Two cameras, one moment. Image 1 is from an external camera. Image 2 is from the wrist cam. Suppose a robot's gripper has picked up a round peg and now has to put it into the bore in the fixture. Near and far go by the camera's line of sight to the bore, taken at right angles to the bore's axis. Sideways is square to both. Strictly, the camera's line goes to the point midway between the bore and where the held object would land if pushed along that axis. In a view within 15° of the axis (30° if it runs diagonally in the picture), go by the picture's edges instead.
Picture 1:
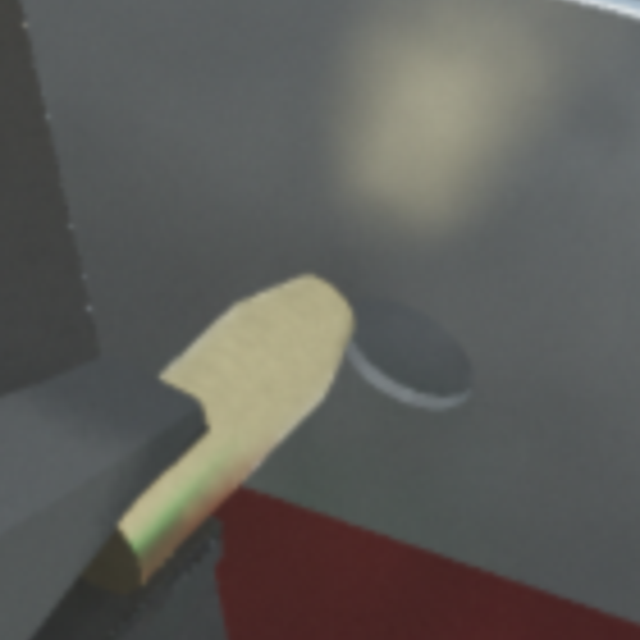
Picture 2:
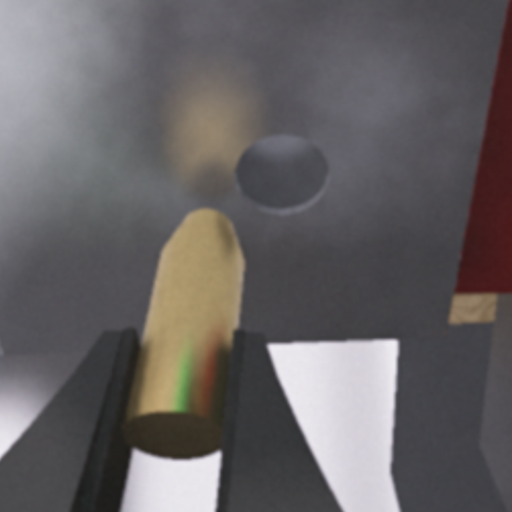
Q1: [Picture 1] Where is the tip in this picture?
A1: (322, 308)
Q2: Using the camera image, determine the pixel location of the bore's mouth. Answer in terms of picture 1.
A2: (405, 354)
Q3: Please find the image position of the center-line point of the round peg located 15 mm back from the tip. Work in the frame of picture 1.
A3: (250, 379)
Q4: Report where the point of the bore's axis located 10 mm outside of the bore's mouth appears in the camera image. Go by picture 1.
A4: (371, 406)
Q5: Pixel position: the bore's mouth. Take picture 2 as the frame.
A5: (282, 176)
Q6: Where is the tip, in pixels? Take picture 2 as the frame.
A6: (208, 226)
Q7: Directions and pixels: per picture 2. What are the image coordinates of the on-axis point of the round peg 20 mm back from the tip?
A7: (196, 304)
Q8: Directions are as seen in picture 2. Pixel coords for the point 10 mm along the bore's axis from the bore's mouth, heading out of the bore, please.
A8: (283, 203)
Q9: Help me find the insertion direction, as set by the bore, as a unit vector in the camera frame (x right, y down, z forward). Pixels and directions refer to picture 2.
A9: [-0.07, -0.56, 0.83]
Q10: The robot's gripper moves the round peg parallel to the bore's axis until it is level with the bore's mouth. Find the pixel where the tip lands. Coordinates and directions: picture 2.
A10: (210, 201)
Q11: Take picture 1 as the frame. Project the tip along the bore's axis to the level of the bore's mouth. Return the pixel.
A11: (355, 261)
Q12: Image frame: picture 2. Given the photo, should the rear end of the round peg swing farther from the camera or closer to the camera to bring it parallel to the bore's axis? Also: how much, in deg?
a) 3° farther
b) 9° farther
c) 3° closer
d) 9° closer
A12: d
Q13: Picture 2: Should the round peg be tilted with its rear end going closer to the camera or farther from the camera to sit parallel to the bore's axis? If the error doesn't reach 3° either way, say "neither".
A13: Closer
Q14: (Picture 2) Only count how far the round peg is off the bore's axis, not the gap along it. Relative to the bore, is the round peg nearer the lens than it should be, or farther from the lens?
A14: Farther
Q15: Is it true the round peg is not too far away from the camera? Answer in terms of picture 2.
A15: No
